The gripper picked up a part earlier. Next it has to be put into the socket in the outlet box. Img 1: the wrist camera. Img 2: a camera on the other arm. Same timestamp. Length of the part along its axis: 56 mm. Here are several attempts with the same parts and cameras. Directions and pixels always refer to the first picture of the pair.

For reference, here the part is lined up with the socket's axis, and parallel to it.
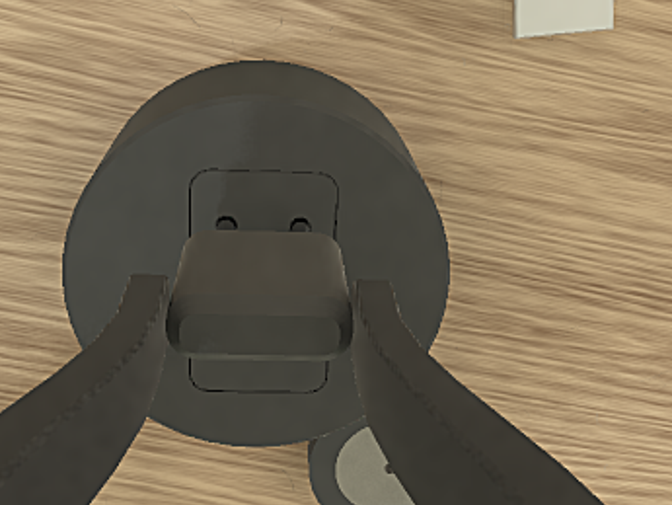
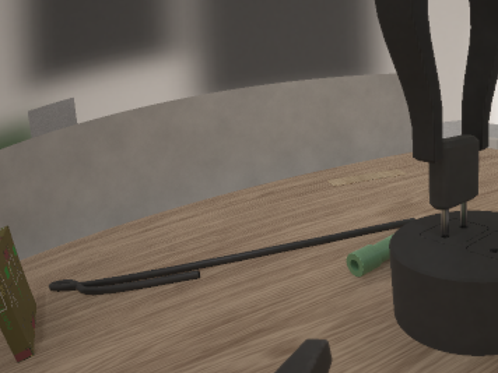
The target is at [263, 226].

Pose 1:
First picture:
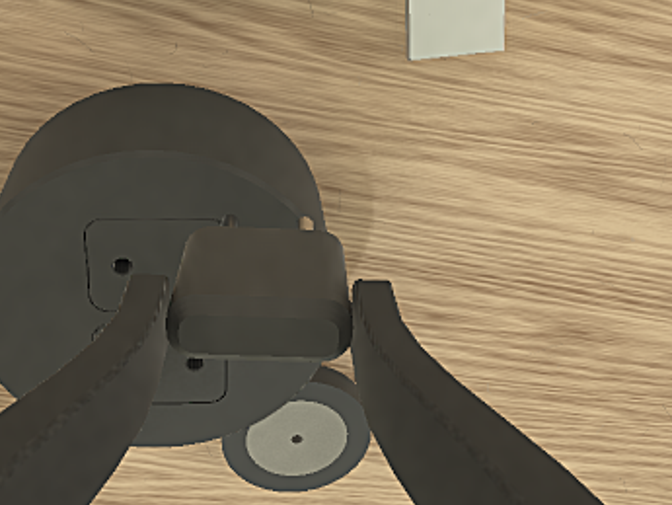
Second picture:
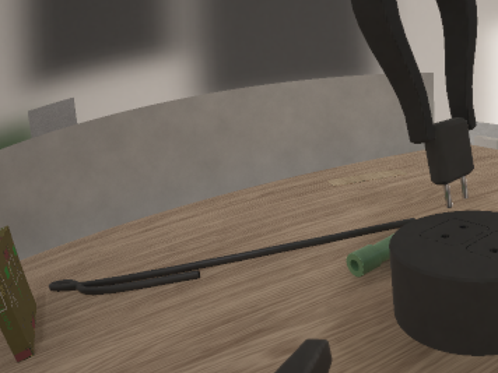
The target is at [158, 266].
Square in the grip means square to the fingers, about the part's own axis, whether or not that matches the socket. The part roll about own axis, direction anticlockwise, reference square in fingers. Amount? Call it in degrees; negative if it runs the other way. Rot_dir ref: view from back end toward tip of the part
0
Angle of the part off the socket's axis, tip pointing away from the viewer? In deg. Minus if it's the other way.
8
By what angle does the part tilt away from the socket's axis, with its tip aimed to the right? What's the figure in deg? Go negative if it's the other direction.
5
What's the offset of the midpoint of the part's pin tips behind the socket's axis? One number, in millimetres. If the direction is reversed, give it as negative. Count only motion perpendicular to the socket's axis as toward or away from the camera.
-19
